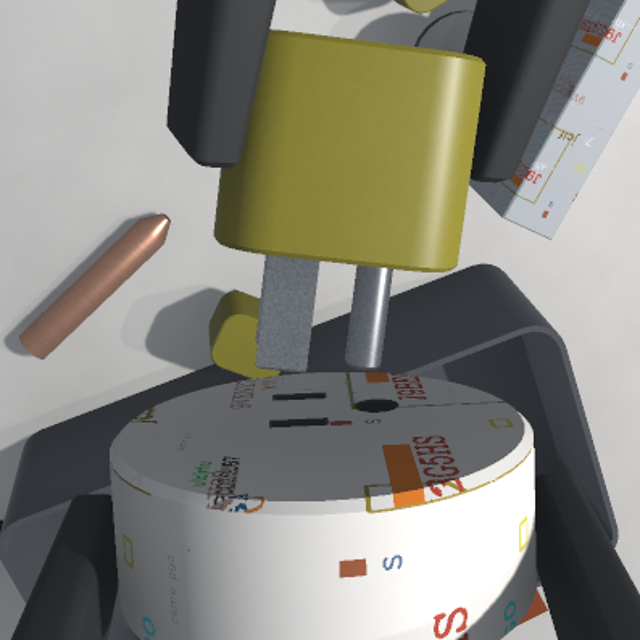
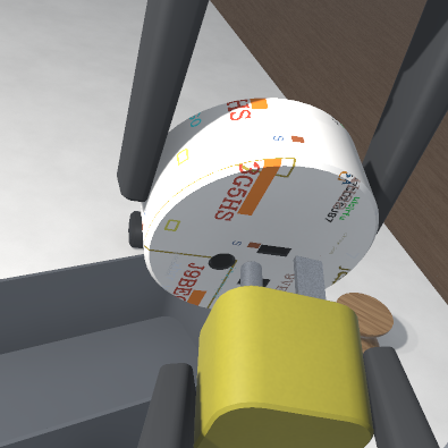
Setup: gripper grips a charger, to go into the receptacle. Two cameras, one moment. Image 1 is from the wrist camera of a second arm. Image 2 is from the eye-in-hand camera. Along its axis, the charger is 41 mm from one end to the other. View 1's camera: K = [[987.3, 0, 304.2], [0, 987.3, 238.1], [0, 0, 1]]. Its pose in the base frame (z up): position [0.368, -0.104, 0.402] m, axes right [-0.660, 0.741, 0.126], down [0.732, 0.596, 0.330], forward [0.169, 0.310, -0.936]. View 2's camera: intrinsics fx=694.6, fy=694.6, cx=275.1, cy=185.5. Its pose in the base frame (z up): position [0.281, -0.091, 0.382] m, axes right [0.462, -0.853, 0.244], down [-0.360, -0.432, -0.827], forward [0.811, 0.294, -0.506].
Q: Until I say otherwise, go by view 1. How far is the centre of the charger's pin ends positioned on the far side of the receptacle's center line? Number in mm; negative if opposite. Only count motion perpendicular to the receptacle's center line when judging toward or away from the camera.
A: -9.9
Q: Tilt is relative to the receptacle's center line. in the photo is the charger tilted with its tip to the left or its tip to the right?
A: left
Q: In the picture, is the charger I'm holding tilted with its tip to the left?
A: Yes
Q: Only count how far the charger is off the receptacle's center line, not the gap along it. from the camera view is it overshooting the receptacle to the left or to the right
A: to the left
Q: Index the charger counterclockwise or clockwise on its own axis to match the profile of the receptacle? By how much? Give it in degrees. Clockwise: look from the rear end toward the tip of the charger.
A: Clockwise, 3 degrees
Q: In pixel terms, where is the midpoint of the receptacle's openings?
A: (335, 407)
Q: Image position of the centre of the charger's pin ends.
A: (318, 361)
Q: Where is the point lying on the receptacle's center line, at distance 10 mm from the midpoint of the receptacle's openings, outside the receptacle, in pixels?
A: (332, 338)
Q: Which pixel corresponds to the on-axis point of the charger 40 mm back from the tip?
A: (356, 54)
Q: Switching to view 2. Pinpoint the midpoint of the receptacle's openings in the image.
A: (244, 264)
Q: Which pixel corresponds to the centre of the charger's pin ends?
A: (275, 271)
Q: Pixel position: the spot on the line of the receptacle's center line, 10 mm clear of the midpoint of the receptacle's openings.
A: (251, 298)
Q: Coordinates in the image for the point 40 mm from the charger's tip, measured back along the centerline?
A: (282, 441)
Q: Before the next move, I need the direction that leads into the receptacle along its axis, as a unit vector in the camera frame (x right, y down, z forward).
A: [-0.18, -0.73, 0.66]
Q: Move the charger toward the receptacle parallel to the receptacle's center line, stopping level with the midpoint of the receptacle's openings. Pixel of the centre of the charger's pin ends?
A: (268, 240)
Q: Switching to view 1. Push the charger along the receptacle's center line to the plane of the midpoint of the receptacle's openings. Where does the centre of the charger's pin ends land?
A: (321, 429)
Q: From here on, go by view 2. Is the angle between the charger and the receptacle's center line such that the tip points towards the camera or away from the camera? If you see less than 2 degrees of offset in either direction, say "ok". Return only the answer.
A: Away
